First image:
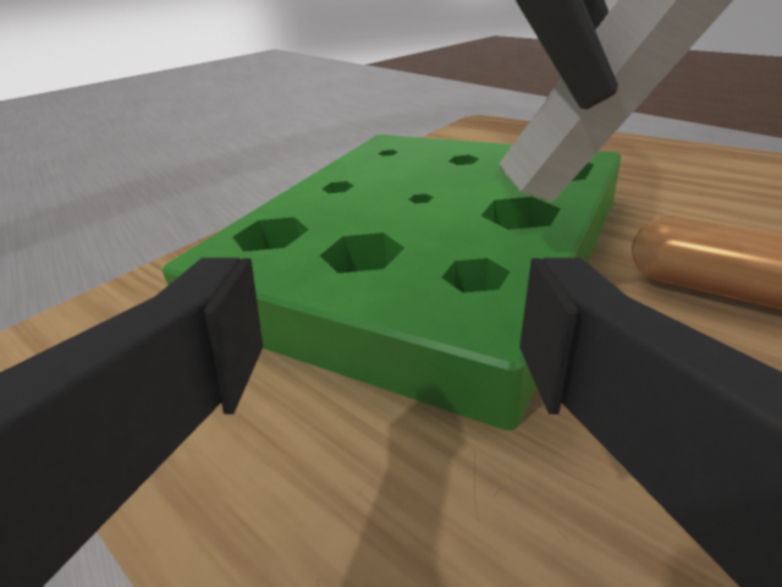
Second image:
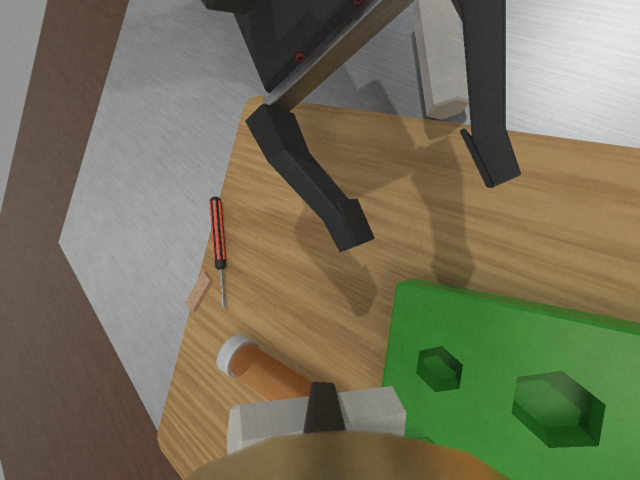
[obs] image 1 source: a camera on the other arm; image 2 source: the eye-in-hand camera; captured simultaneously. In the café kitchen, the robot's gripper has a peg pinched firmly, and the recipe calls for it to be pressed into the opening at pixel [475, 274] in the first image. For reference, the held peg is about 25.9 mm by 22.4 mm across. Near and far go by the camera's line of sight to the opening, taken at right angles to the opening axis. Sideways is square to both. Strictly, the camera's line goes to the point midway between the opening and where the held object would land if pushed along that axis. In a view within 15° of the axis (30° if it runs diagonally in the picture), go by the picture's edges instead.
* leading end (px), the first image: (528, 177)
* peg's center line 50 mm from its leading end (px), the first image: (634, 45)
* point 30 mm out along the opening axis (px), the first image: (476, 202)
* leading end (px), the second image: (390, 412)
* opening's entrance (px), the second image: (438, 369)
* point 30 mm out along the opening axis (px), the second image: (427, 390)
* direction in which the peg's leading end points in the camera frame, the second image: [0.90, 0.11, 0.42]
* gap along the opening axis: 35 mm
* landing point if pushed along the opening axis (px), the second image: (410, 384)
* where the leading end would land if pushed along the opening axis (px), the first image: (522, 262)

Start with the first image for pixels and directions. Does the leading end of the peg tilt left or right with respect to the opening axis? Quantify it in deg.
left, 31.1 deg

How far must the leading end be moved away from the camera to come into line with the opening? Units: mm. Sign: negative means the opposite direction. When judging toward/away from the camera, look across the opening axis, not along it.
-10

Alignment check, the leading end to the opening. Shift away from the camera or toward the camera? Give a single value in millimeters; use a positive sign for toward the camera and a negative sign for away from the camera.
10

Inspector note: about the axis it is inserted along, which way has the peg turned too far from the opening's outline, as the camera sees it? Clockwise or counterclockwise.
counterclockwise

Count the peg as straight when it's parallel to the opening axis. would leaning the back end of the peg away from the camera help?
yes

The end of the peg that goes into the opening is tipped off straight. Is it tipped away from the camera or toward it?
away

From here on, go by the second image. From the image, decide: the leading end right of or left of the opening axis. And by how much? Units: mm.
left, 8 mm

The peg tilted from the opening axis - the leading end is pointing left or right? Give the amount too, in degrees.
right, 31.3 deg

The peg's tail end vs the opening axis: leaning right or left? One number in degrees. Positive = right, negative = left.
-31.3
